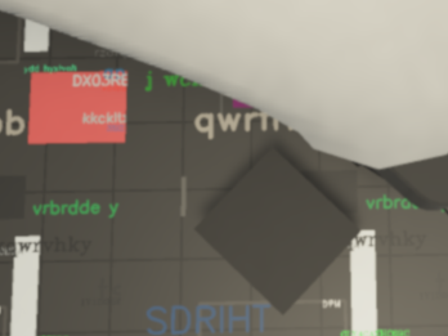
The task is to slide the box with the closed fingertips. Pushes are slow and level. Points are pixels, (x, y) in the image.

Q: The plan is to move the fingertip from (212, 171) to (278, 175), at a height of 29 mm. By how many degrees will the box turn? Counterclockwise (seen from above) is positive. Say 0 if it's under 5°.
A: -21
